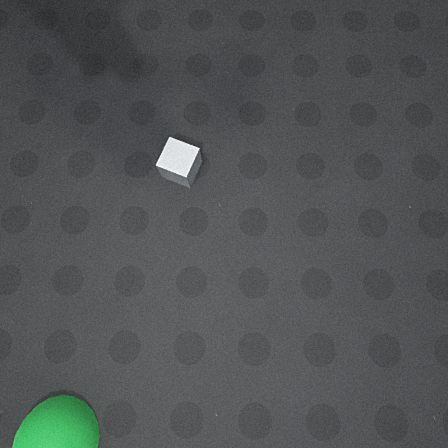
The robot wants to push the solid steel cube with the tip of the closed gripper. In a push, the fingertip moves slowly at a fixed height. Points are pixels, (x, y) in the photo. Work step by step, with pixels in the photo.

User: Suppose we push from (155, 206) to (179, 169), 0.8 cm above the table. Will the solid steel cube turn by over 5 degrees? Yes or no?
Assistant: Center of mass: (180, 163)
The line of the push goes through the center of mass.
That leaves almost no lever to turn it.
Answer: No
